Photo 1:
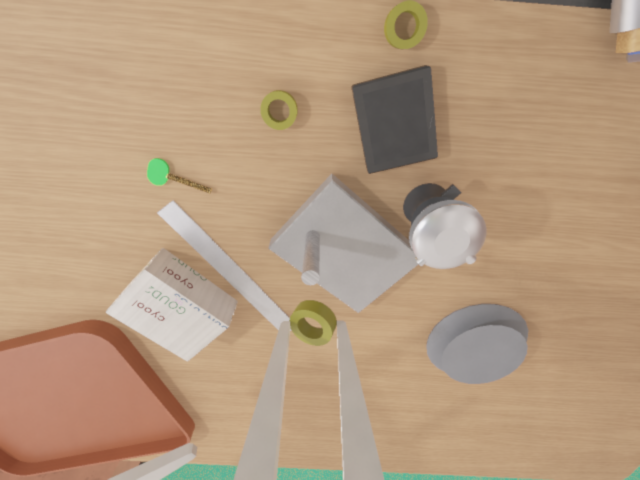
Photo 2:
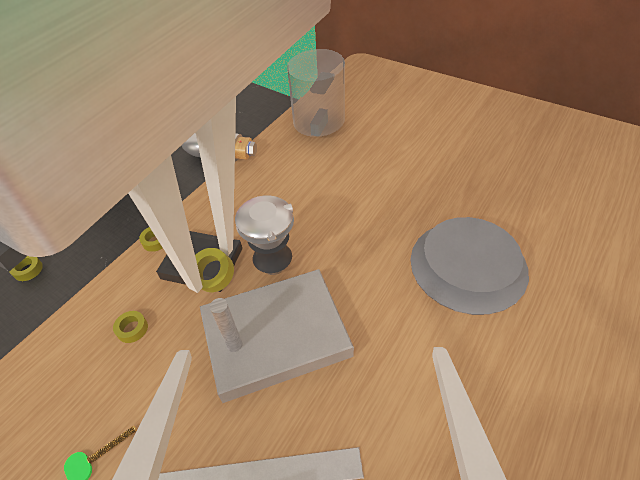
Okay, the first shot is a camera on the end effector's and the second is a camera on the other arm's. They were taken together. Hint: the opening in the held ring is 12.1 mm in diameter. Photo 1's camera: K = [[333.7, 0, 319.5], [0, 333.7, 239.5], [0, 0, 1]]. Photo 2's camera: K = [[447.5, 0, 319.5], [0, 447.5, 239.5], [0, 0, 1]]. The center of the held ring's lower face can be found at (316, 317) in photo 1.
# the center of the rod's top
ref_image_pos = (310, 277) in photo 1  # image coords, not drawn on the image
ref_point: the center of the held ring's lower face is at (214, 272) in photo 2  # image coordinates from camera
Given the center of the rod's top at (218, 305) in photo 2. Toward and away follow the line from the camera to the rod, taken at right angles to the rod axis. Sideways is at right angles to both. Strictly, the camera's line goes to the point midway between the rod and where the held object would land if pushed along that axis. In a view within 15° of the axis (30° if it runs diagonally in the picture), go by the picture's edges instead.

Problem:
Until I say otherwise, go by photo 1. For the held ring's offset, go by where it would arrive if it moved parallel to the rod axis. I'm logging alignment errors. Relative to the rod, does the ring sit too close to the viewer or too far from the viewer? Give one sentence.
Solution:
It sits too far from the viewer.
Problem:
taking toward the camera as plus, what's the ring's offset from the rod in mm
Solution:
-2 mm
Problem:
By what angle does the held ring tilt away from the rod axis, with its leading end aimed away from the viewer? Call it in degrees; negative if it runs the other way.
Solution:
-2
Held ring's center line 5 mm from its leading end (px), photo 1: (312, 324)
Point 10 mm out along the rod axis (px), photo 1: (309, 289)
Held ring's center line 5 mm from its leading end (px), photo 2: (210, 269)
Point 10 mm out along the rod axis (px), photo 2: (214, 295)
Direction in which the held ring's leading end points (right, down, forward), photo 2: [0.20, 0.37, 0.91]
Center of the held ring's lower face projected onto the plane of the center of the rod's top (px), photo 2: (226, 302)
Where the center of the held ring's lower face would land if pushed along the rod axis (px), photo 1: (317, 281)
